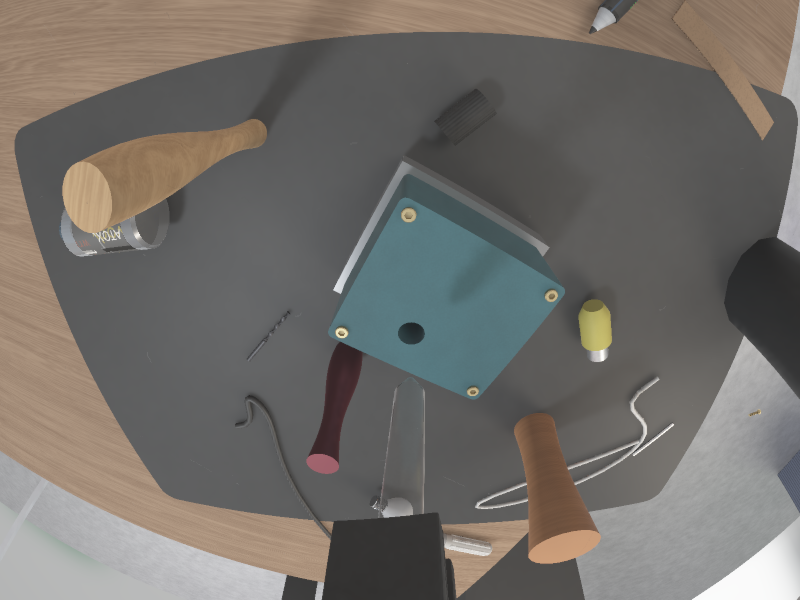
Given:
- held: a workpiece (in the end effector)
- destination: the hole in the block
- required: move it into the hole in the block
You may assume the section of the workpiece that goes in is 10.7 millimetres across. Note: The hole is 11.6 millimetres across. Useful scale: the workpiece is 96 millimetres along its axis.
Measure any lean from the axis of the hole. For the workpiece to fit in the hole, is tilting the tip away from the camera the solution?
No
